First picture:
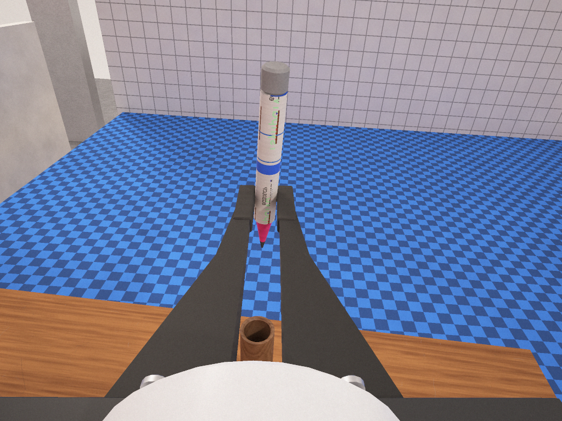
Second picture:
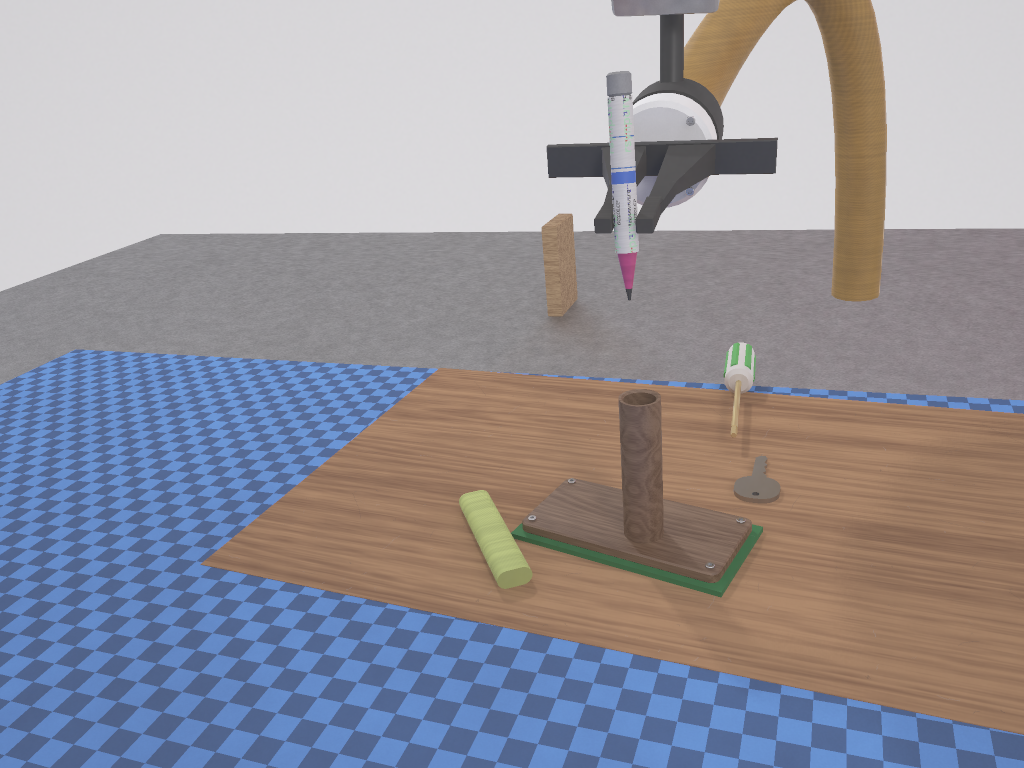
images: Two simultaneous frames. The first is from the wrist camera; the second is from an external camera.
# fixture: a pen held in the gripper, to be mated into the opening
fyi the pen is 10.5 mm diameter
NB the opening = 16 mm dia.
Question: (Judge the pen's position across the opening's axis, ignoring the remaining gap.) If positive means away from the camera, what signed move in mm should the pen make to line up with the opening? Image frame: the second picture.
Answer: +11.5 mm
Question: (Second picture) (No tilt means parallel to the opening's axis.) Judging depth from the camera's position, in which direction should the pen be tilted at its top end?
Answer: Toward the camera's position
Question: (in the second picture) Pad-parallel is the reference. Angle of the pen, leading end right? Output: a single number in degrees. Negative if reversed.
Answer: +3
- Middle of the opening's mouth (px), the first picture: (257, 329)
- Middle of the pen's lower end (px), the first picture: (262, 247)
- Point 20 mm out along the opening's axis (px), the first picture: (257, 306)
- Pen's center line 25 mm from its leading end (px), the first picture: (264, 212)
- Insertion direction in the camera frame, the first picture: [-0.05, 0.84, 0.54]
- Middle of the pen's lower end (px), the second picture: (629, 300)
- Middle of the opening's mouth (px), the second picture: (639, 397)
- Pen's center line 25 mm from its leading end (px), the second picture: (626, 244)
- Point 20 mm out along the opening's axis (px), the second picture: (638, 359)
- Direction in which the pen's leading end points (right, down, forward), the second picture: [0.08, 0.96, 0.27]
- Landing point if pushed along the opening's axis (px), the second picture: (633, 407)
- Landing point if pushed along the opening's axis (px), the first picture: (260, 314)
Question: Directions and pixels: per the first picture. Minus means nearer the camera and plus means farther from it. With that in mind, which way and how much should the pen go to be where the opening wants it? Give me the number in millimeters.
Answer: -11.8 mm
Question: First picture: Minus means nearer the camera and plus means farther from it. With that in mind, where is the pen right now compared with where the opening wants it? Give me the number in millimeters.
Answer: +11.8 mm
